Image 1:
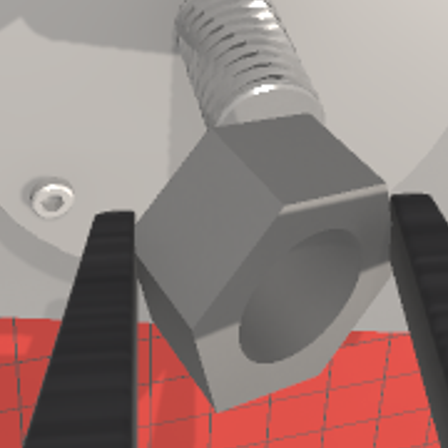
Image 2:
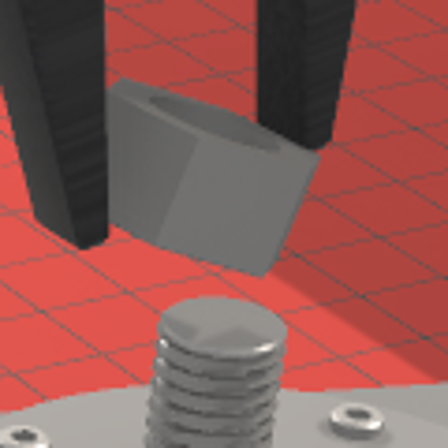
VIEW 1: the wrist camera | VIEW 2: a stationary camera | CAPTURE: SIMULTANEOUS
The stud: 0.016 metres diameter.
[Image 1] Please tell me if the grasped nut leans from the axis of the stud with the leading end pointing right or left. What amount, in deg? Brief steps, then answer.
Leading end at (230, 213)
10 mm back along its center line: (282, 273)
If it were straight, that would be at (252, 284)
The difference has a component of 31.5 px right
At about 9.25 px/mm, that's 31.5 / 9.25 = 3.4 mm
Its back end leans asin(3.4 / 10) = 20° that way, so its leading end points left
Answer: Left, 20 degrees
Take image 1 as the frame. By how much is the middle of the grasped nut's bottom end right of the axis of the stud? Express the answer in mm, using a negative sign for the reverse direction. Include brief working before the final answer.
Leading end at (230, 213), stud at (270, 133)
Gap along the axis ≈ 13.4 mm
Pushed straight on, it lands at (204, 133)
Its miss has a component of 62.0 px left
Scale that way ≈ 7.72 px/mm
Offset = 62.0 / 7.72 = 8.0 mm
Answer: -8.0
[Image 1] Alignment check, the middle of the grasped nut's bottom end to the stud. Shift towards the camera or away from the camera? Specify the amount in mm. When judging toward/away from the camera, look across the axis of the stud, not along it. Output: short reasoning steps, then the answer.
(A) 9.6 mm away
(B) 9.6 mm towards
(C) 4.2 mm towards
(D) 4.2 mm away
Image 1: leading end at (230, 213), stud at (270, 133)
Image 2: leading end at (169, 230), stud at (223, 322)
Let g be the gap along the axis, d the offset away from image 1's camera, and s the offset to the right in image 1
s ≈ -8.0 mm
In image 1 it looks 6.4 mm out along the axis: 0.71 g + 0.7 d + 0.03 s = 6.4
In image 2 it looks 10.2 mm out along the axis: 0.9 g - 0.23 d + 0.36 s = 10.2
Solving: g = 13.5 mm, d = -4.2 mm
Answer: D
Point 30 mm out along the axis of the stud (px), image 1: (351, 332)
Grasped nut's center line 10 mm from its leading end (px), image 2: (202, 151)
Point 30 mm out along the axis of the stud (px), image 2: (256, 92)
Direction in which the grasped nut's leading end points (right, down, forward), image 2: [-0.32, 0.87, 0.37]
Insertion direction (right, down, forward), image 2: [-0.02, 0.83, 0.55]
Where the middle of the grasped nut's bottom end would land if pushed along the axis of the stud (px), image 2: (156, 331)
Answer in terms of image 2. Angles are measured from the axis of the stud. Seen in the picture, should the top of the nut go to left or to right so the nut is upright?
left
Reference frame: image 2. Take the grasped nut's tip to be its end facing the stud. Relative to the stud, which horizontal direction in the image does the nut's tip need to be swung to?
Right
